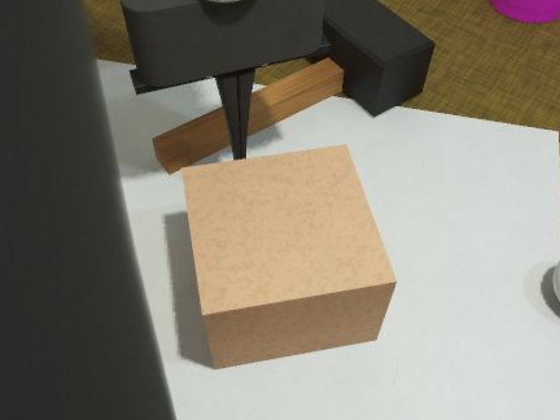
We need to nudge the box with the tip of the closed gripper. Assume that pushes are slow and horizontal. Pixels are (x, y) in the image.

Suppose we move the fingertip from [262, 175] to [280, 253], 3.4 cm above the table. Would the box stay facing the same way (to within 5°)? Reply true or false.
true
